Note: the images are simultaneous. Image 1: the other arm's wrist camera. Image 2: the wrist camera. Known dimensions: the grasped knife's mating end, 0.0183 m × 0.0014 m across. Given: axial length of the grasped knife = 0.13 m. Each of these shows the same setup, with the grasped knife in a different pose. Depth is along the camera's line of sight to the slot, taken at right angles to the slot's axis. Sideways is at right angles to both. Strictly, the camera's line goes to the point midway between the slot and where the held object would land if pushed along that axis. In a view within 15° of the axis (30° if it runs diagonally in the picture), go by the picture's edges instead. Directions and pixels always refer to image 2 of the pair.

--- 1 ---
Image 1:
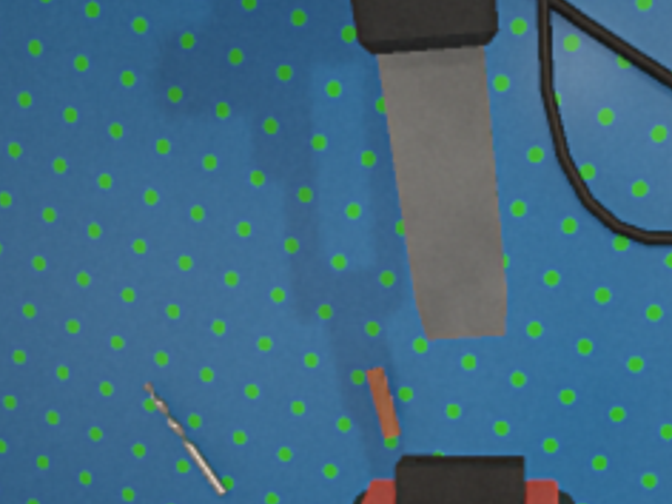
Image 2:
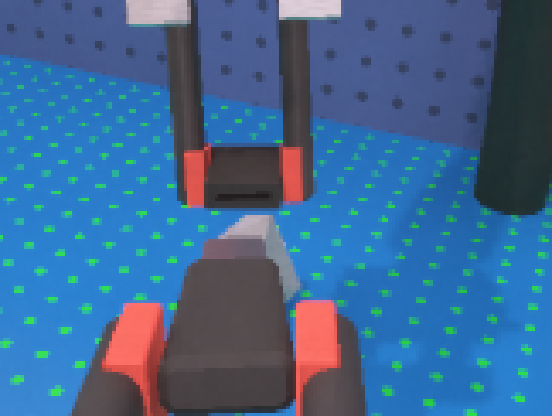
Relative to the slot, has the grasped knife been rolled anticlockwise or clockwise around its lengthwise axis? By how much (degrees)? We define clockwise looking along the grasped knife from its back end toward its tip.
0°

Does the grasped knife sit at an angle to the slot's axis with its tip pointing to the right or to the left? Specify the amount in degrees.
Left, 1°

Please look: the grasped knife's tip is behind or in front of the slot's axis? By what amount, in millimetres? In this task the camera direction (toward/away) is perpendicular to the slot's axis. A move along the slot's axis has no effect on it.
Behind, 3.4 mm
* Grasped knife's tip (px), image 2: (235, 238)
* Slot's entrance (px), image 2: (242, 196)
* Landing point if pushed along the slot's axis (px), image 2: (240, 205)
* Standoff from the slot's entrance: 25.5 mm

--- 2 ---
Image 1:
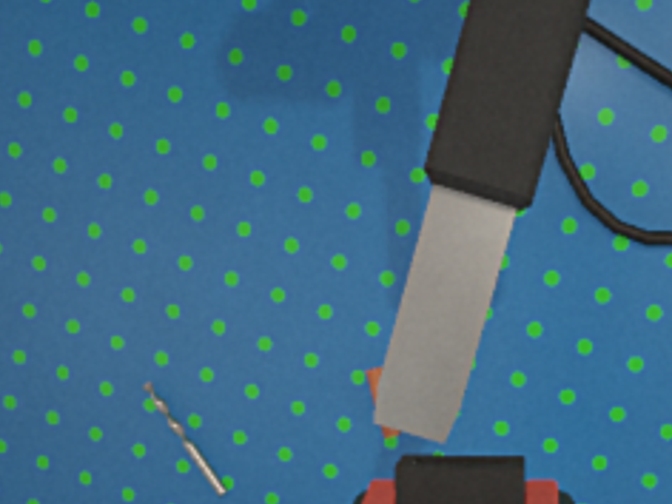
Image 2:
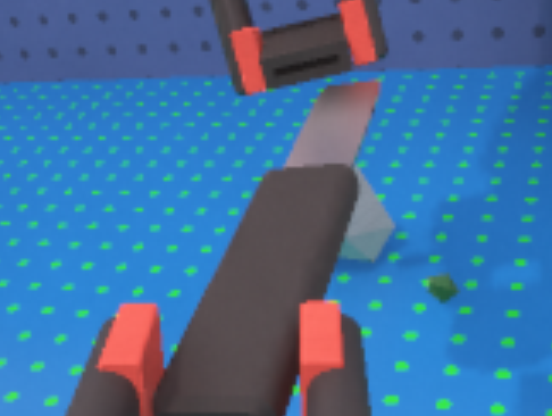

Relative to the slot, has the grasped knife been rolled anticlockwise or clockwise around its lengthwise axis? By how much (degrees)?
Clockwise, 1°

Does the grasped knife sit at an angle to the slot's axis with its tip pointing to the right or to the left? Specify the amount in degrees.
Right, 13°

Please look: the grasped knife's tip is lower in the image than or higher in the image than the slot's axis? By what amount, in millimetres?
Lower, 4.4 mm
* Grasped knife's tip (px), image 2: (353, 83)
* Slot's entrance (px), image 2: (306, 65)
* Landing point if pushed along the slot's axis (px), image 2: (352, 80)
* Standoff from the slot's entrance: 4.1 mm

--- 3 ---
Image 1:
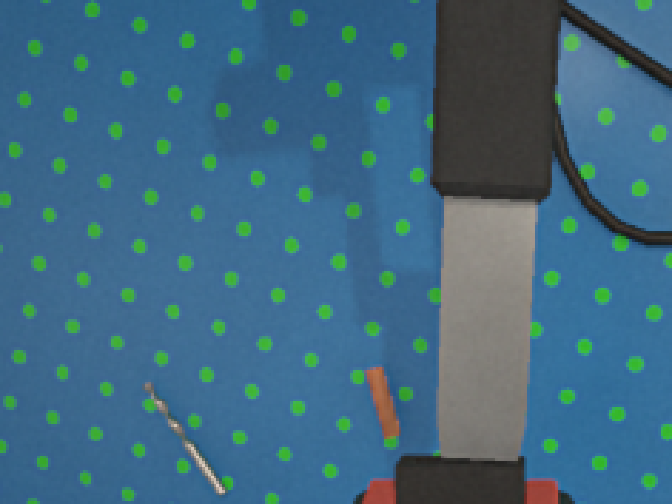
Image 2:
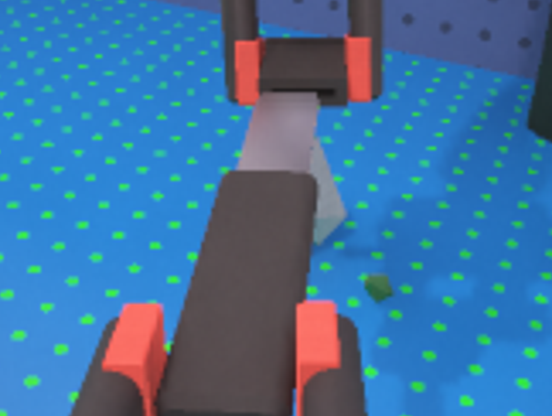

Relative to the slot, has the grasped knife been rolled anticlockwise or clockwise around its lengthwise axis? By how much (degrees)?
0°

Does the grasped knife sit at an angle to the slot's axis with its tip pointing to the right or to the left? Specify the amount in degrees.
Right, 2°
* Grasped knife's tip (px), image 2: (289, 93)
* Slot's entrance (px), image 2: (302, 93)
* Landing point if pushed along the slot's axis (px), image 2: (289, 92)
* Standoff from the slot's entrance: 0.5 mm

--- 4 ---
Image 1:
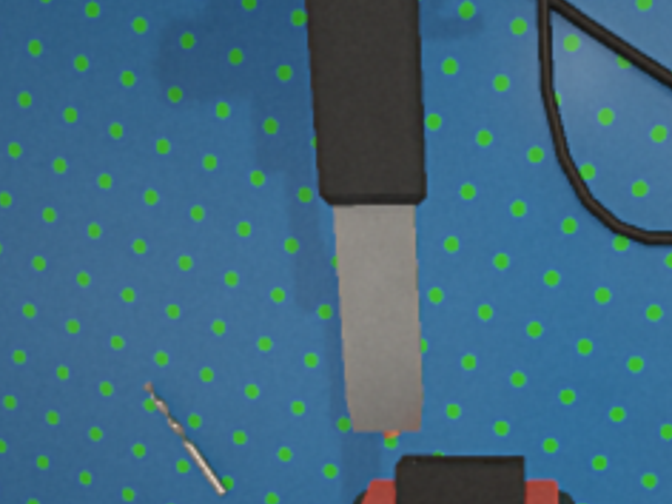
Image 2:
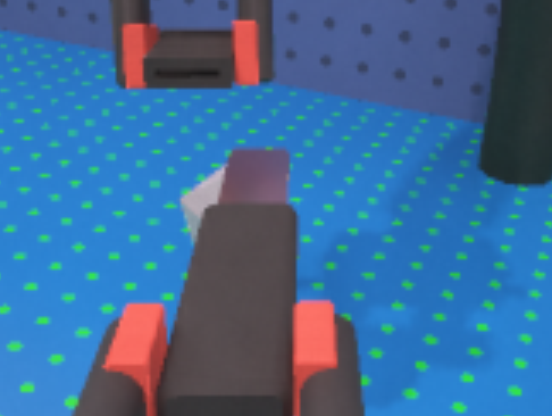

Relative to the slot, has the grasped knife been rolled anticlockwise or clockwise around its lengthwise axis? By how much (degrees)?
0°

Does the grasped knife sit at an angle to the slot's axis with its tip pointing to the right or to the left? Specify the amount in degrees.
Left, 1°

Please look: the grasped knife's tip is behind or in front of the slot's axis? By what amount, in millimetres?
Behind, 13.8 mm
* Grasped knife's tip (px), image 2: (260, 149)
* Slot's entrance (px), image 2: (187, 73)
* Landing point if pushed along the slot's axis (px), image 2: (260, 148)
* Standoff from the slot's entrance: 0.3 mm

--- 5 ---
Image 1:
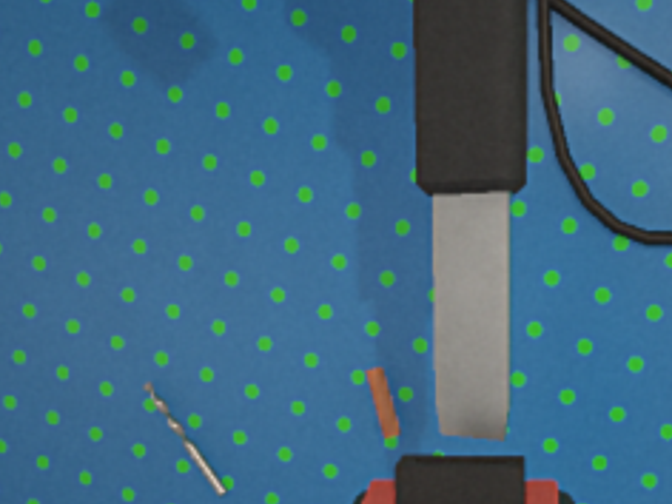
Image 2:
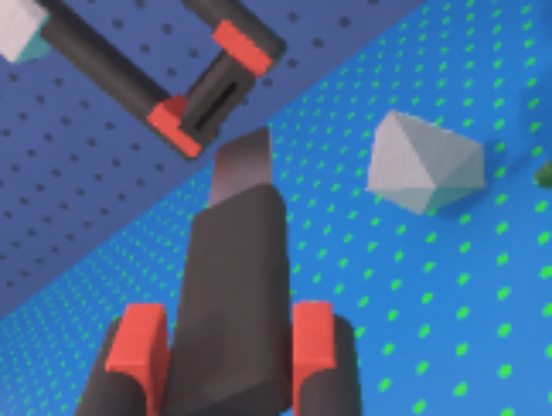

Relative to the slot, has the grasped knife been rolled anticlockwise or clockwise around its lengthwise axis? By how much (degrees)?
Clockwise, 22°

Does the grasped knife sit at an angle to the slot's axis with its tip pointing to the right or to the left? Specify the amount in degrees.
Left, 2°

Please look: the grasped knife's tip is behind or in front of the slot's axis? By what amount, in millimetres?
Behind, 6.5 mm
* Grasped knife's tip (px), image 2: (243, 136)
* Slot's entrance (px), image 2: (215, 106)
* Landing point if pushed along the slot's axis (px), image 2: (244, 134)
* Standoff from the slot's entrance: 2.1 mm
